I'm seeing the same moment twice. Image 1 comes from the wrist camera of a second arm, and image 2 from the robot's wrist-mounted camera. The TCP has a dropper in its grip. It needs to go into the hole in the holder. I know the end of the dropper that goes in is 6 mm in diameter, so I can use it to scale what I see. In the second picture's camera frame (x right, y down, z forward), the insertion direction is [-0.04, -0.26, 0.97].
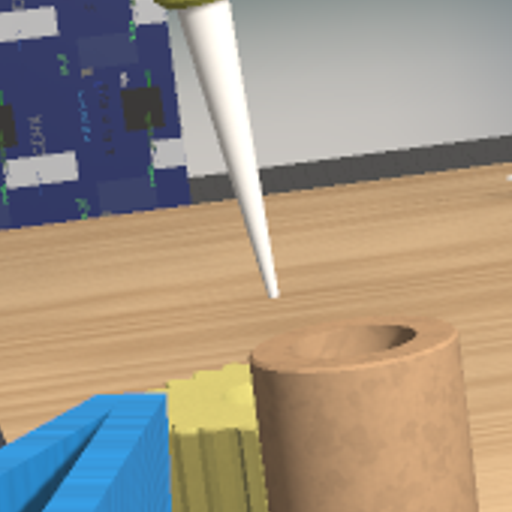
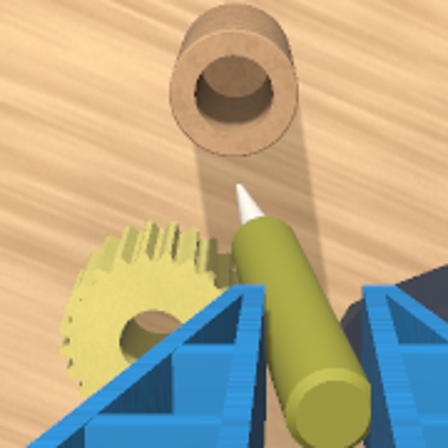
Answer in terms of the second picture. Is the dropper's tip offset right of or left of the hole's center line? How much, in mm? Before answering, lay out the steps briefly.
Tip at [239, 186], hole at [234, 94]
Gap along the axis ≈ 3.1 mm
Pushed straight in, it lands at [239, 182]
Its miss has a component of 4.3 px right
Scale that way ≈ 5.6 px/mm
Offset = 4.3 / 5.6 = 0.8 mm
Answer: right, 0.8 mm
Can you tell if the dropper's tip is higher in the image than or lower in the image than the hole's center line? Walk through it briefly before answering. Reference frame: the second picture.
Tip at [239, 186], hole at [234, 94]
Gap along the axis ≈ 3.1 mm
Pushed straight in, it lands at [239, 182]
Its miss has a component of 88.3 px down in the image
Scale that way ≈ 5.47 px/mm
Offset = 88.3 / 5.47 = 16.1 mm
Answer: lower
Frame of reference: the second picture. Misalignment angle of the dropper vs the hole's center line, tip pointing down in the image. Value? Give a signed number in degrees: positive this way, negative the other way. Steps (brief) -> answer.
Tip at [239, 186]
50 mm back along its center line: [277, 279]
If it were straight, that would be at [237, 275]
The difference has a component of 5.1 px down in the image
At about 6.74 px/mm, that's 5.1 / 6.74 = 0.8 mm
Its tail end leans asin(0.8 / 50) = 1° that way, so its tip points up in the image
Answer: -1
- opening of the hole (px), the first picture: [353, 340]
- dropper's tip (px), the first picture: [273, 296]
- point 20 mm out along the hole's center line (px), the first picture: [331, 161]
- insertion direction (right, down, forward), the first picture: [0.10, 0.98, 0.19]
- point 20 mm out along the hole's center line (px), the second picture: [232, 116]
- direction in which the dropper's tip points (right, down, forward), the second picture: [-0.15, -0.27, 0.95]
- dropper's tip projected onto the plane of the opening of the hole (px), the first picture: [276, 322]
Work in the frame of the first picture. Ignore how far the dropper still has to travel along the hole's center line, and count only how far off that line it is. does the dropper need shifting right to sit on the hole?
yes
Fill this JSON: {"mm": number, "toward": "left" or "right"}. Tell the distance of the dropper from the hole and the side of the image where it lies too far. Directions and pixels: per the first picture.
{"mm": 8.2, "toward": "left"}
